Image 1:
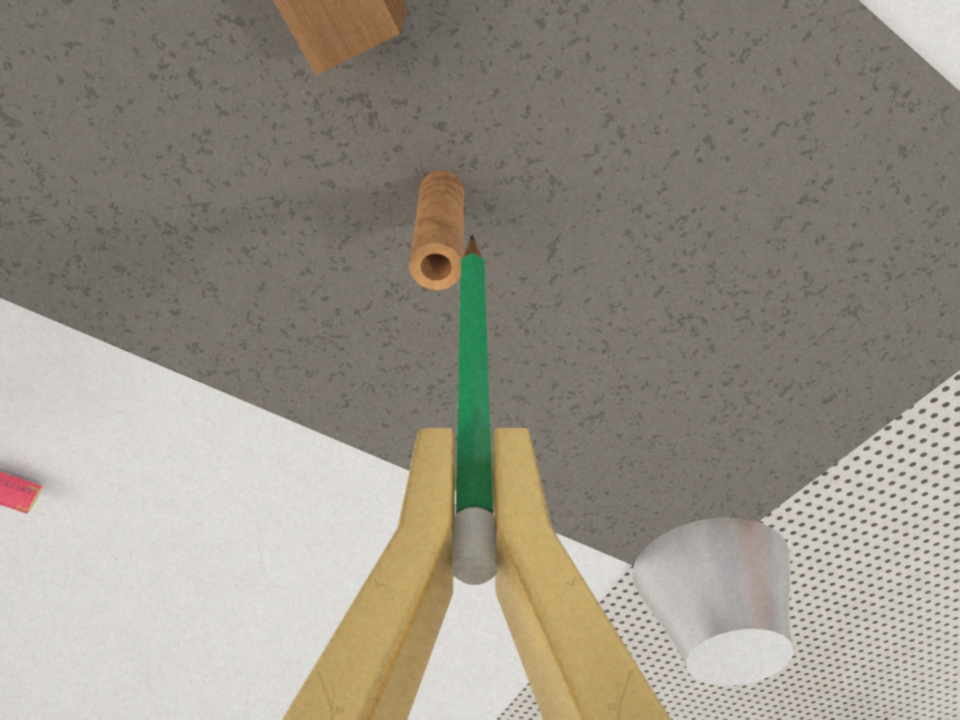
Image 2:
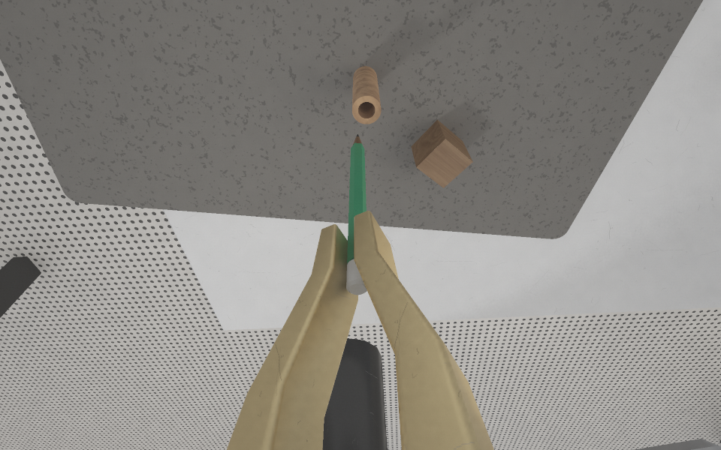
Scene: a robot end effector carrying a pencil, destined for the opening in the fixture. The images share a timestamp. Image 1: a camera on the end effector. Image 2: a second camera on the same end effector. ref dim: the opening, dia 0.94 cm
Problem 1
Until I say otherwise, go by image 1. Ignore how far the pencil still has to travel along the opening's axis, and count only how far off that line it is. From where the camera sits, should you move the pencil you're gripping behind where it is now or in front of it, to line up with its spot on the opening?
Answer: Behind

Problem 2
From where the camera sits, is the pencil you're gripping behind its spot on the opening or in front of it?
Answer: In front

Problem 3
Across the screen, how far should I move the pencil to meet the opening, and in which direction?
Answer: 10.2 mm to the left

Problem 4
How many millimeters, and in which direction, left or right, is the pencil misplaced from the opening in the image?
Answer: 10.2 mm, right

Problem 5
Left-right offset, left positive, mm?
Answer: -10.2 mm
